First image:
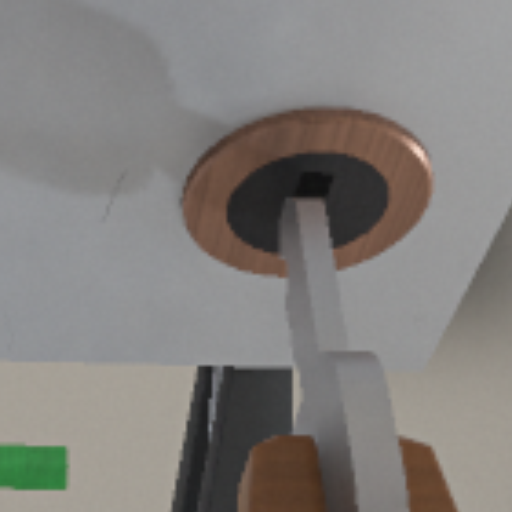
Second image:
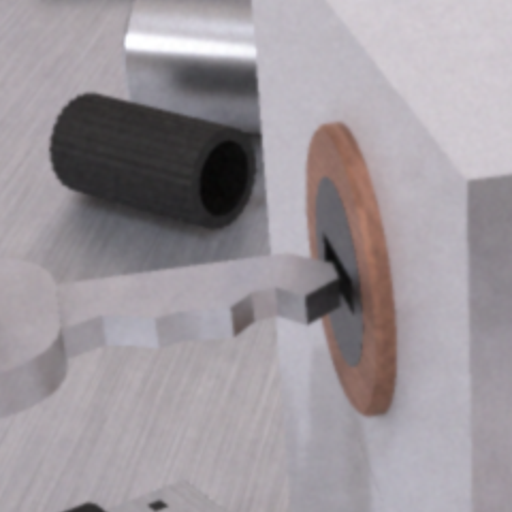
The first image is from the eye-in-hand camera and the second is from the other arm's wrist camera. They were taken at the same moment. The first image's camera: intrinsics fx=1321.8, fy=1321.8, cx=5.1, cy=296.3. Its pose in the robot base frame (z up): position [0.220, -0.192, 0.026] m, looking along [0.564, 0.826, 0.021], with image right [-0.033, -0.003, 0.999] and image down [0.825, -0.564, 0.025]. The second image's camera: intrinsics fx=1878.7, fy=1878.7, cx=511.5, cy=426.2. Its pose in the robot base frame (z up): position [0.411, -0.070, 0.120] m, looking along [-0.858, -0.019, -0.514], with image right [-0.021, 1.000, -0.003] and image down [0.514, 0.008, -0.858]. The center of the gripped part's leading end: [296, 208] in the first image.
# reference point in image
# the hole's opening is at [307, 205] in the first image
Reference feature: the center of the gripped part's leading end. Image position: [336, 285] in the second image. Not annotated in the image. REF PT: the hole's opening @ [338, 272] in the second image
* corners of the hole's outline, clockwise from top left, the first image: [301, 171], [335, 172], [312, 238], [280, 237]
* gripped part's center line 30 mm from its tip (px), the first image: [339, 489]
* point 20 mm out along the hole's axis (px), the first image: [337, 390]
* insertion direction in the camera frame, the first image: [0.01, -0.81, 0.59]
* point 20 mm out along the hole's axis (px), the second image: [76, 310]
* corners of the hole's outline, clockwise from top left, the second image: [323, 230], [352, 280], [354, 316], [325, 264]
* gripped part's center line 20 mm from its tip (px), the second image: [73, 322]
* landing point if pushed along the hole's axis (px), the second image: [339, 284]
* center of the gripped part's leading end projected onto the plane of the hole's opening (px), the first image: [296, 206]
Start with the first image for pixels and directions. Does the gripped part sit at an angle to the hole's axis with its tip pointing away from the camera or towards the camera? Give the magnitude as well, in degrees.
away, 4°
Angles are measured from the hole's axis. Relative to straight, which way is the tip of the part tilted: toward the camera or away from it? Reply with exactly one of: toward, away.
away
